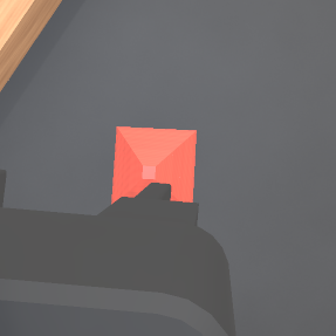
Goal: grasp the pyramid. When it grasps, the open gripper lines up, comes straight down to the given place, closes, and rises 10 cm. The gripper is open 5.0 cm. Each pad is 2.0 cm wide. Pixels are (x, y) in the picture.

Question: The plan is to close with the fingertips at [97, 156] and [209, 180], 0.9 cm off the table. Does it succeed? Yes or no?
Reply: No
